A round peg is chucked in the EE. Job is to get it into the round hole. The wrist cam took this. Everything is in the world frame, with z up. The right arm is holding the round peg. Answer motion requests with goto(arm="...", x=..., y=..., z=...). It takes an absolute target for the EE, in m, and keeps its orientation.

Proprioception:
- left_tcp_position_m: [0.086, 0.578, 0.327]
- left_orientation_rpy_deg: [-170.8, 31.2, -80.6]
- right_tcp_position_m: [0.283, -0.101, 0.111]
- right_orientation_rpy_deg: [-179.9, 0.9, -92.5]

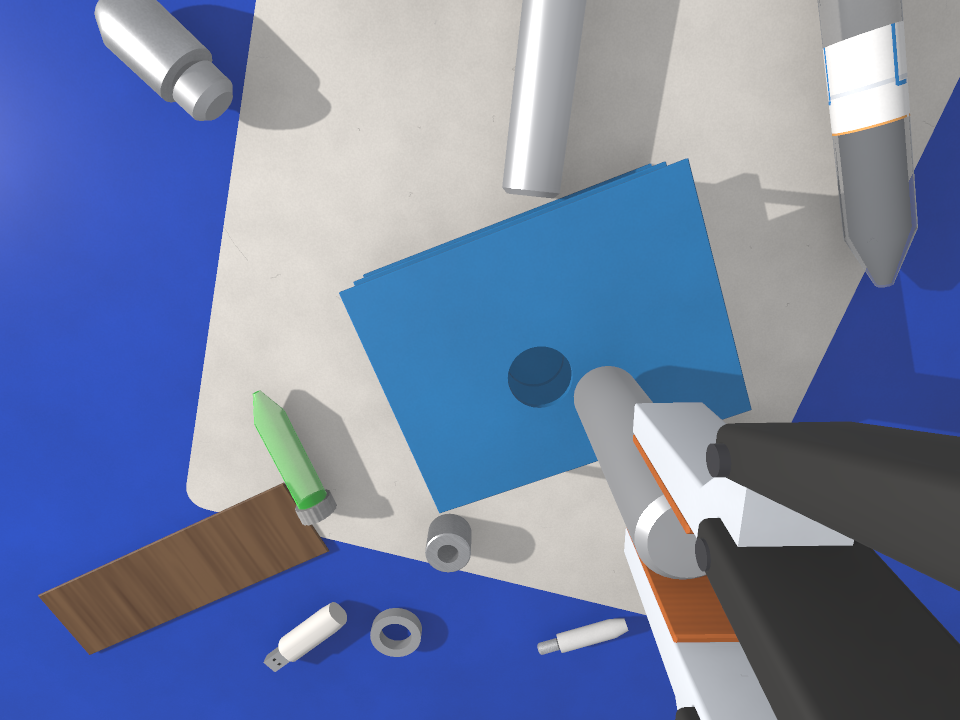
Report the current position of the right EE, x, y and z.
[0.283, -0.101, 0.111]
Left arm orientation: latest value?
[-170.8, 31.2, -80.6]
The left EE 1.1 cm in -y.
goto(arm="left", x=0.086, y=0.567, z=0.327)
